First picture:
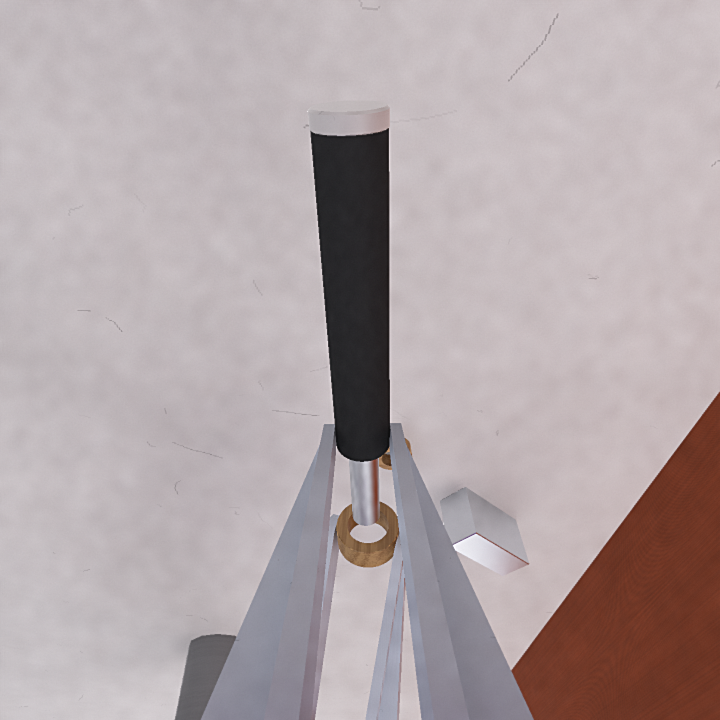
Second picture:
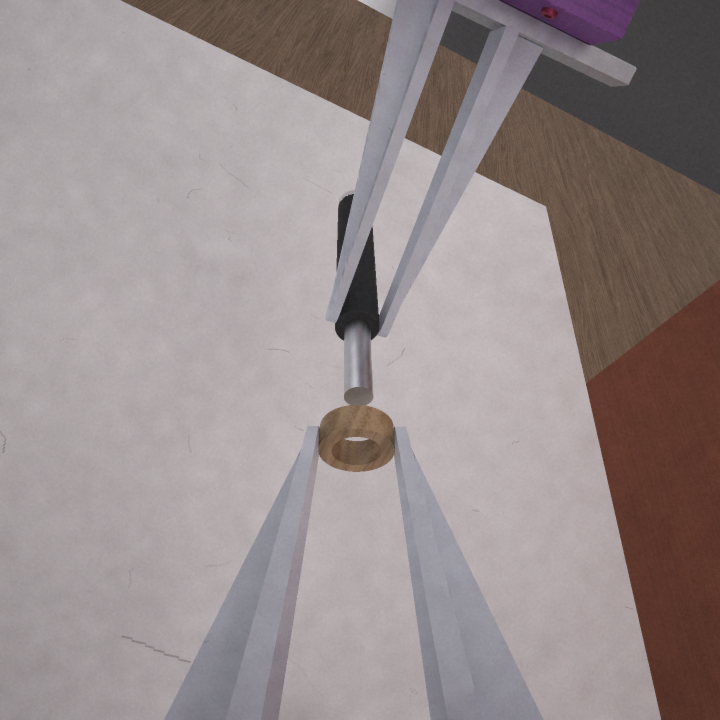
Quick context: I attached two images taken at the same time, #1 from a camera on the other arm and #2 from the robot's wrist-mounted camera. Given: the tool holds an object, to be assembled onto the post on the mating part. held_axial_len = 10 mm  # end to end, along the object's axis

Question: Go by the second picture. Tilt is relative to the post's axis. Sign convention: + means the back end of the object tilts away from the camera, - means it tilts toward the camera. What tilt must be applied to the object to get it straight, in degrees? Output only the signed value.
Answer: -2.0
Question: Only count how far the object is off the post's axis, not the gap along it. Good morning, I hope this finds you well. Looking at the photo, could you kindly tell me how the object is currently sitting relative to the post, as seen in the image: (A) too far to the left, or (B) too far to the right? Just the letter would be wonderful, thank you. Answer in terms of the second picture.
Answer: A
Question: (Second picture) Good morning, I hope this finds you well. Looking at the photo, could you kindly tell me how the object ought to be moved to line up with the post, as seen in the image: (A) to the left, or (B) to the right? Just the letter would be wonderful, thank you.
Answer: B
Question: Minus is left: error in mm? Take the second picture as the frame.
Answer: -0.9 mm
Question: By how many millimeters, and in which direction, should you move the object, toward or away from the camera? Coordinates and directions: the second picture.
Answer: 3.5 mm toward the camera
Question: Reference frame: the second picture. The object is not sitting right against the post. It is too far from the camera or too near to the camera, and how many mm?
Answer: Too far from the camera, by 3.5 mm.
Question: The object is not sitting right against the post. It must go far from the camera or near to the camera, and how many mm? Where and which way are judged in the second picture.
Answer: Near to the camera, by 3.5 mm.
